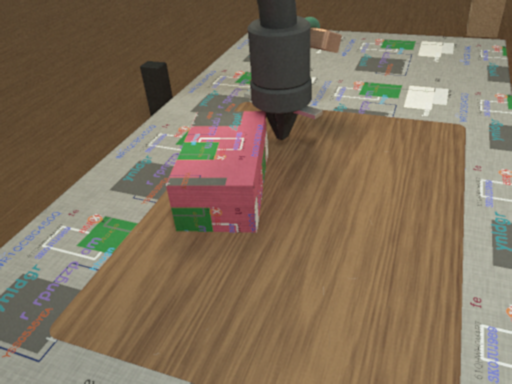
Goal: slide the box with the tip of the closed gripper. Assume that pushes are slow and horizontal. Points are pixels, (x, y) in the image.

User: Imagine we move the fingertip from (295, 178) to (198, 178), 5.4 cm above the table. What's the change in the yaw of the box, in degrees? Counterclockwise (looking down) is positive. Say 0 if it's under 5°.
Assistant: -34
